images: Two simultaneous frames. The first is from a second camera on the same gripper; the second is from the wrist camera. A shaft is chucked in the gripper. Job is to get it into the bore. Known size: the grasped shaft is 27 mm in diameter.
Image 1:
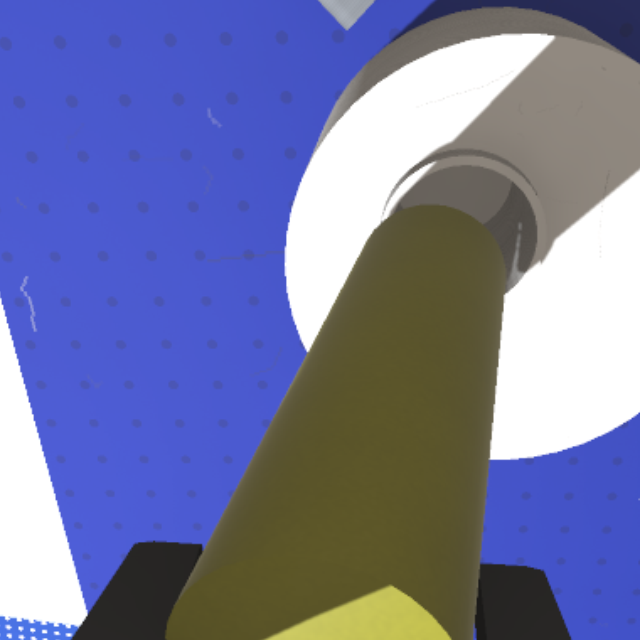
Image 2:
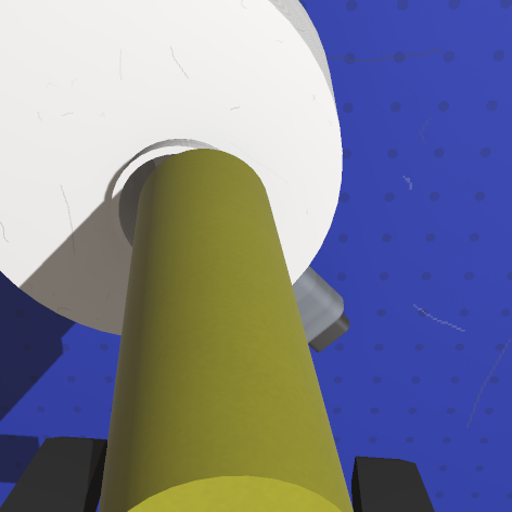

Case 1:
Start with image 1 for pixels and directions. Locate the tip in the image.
[431, 277]

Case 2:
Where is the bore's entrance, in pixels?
[462, 240]

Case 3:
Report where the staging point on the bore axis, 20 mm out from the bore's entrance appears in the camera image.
[468, 280]

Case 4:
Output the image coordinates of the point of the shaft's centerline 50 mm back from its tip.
[389, 417]

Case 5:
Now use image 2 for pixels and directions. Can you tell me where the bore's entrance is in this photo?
[182, 216]

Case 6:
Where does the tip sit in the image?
[204, 212]

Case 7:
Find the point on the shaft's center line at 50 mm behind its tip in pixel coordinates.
[213, 341]

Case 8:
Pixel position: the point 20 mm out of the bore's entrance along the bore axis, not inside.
[169, 256]

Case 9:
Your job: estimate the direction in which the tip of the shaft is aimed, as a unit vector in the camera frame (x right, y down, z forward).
[-0.09, -0.52, 0.85]

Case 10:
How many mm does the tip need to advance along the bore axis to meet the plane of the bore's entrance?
8.2 mm

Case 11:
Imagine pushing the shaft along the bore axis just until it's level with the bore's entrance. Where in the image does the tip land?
[208, 197]

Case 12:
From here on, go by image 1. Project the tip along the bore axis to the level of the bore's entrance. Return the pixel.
[430, 261]

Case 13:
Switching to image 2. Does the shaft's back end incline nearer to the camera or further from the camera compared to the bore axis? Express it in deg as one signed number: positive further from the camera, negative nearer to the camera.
-2

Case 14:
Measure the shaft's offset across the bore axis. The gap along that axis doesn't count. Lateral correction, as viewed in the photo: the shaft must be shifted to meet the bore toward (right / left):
Left

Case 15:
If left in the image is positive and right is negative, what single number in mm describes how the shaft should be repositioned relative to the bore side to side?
+4.3 mm

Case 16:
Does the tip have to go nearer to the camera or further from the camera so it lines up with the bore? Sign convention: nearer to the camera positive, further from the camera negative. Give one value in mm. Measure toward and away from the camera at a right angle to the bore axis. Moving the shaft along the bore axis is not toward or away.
-5.9

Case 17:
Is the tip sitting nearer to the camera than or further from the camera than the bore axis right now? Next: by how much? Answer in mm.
nearer, 5.9 mm

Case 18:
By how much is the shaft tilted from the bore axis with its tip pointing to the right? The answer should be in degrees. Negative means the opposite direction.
-7

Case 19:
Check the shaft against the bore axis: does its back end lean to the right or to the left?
right

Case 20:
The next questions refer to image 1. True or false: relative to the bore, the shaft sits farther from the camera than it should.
True
